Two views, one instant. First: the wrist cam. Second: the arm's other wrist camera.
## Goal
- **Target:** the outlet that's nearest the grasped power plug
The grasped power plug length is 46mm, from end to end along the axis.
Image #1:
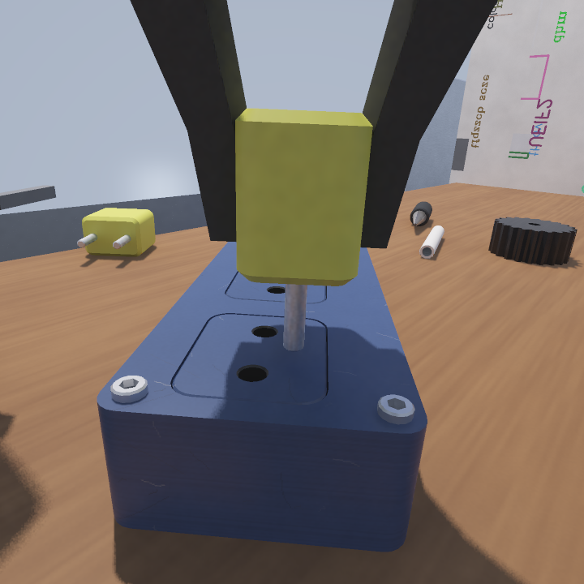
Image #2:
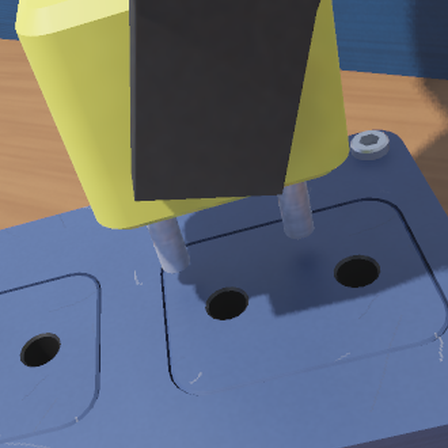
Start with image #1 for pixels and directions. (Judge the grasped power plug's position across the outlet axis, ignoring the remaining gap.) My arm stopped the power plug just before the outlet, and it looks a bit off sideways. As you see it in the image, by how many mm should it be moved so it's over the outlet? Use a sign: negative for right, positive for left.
+7.8 mm

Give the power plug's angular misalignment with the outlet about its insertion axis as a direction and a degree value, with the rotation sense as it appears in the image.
anticlockwise 3 deg

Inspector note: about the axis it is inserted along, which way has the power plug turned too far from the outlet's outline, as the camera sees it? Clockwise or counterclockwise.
counterclockwise

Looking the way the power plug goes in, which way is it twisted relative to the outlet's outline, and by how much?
Counterclockwise, 3°

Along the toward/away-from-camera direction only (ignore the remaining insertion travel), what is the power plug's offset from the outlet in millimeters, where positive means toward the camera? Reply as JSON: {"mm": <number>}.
{"mm": -5.4}

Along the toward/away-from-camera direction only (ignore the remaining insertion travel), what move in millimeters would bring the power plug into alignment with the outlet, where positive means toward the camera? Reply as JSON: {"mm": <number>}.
{"mm": 5.4}
